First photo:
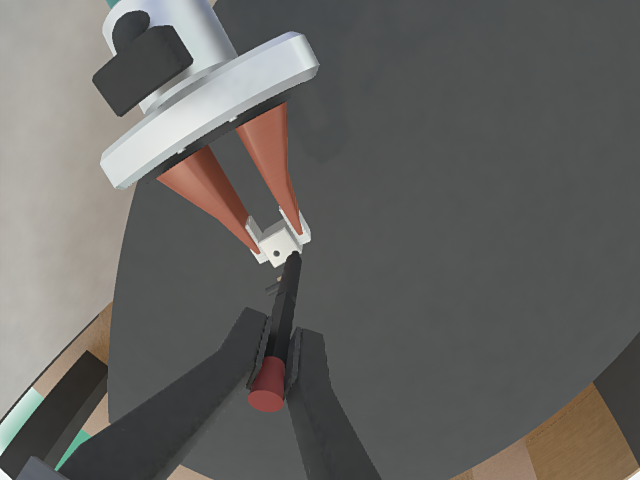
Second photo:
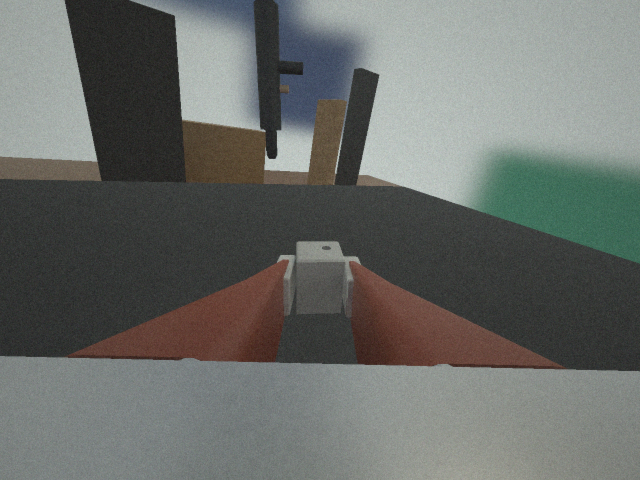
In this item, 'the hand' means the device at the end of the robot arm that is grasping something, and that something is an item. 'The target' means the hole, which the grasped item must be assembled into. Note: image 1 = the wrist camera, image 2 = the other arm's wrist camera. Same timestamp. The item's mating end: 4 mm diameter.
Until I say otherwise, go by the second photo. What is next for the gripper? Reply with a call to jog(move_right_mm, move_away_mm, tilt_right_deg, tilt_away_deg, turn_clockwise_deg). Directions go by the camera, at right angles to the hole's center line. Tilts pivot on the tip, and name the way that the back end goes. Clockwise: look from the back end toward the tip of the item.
jog(22.9, 7.3, 0, 0, 0)
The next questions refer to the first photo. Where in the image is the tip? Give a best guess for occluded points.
[295, 253]
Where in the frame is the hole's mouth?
[276, 253]
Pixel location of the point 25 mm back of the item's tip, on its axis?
[290, 276]
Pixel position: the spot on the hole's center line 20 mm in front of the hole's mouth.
[271, 267]
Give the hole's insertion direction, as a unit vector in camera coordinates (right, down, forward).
[0.01, -0.33, 0.94]
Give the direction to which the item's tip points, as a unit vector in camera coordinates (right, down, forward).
[0.01, -0.33, 0.94]
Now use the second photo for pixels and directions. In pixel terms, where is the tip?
[272, 158]
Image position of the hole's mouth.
[326, 247]
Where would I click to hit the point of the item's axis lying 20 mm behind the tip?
[269, 96]
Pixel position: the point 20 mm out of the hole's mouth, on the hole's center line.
[328, 207]
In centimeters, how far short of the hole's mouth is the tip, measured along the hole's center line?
4.05 cm
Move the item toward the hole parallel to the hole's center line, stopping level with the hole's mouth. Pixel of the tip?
[275, 254]
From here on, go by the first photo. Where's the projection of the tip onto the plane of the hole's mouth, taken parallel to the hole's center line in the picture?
[301, 227]
